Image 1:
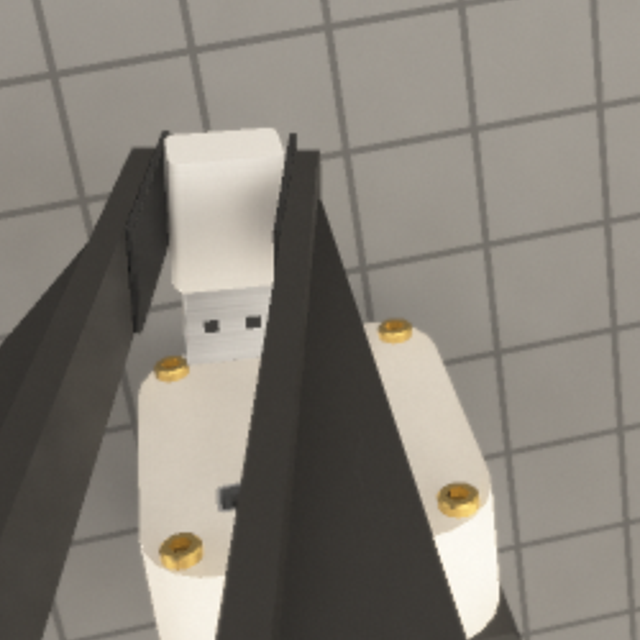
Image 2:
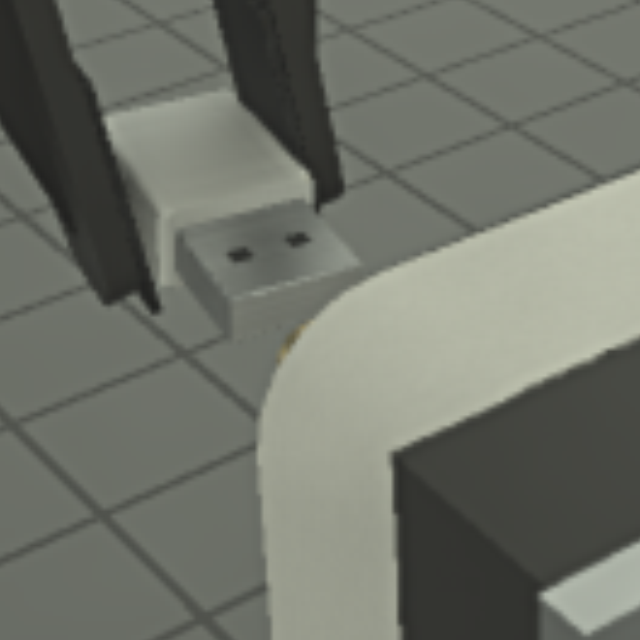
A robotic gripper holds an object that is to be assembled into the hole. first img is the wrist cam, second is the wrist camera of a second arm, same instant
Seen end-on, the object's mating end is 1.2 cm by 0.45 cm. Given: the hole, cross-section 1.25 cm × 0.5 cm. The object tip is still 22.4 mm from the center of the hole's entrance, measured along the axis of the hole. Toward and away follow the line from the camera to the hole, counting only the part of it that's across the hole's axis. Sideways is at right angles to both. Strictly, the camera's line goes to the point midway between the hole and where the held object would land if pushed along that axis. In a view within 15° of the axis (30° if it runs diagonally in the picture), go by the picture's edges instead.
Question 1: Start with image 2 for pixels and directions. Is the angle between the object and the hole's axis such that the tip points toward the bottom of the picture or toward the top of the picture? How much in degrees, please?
down, 7 degrees

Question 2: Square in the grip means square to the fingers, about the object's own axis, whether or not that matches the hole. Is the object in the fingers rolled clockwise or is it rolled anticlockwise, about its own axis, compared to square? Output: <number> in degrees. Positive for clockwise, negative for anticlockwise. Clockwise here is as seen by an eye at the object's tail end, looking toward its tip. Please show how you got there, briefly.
Across its tip, its midline runs from (229, 322) to (362, 284)
Square in the fingers, that would run from (231, 335) to (361, 272)
So it's rolled about 13° anticlockwise
Answer: -13
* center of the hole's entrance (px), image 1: (265, 491)
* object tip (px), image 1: (232, 351)
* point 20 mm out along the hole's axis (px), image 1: (246, 365)
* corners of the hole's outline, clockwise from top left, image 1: (219, 488), (308, 472), (313, 494), (221, 510)
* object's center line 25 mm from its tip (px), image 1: (225, 180)
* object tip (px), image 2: (297, 303)
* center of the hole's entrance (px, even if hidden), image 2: (462, 418)
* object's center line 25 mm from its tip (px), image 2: (182, 164)
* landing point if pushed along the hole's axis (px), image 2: (445, 426)
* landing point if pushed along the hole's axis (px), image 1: (254, 493)

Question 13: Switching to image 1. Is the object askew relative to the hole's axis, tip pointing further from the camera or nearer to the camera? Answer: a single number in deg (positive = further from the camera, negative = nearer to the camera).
4
